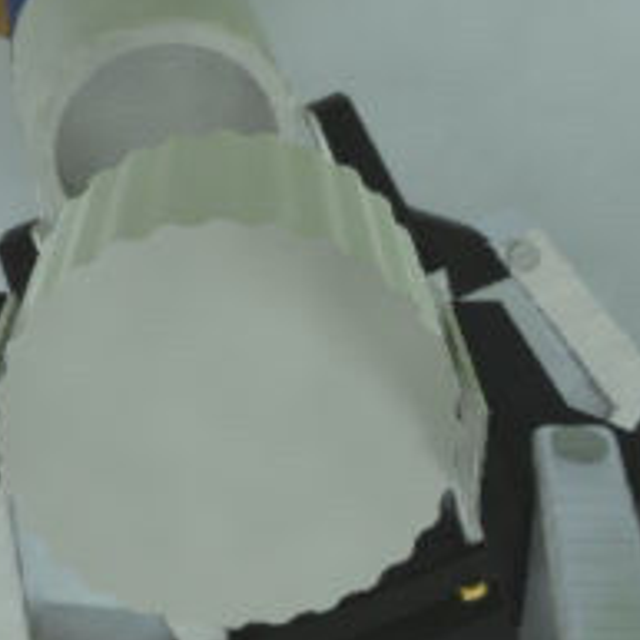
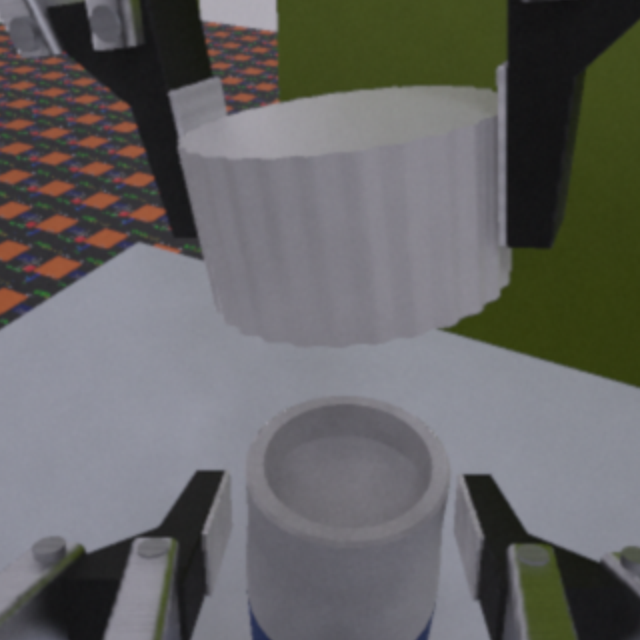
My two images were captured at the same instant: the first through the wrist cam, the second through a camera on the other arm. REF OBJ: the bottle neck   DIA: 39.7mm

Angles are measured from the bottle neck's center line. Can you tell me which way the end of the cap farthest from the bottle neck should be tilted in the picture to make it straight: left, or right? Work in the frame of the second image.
Right

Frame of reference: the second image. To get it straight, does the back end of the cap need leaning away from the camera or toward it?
Toward the camera

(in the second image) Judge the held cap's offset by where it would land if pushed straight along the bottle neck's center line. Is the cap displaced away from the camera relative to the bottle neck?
No
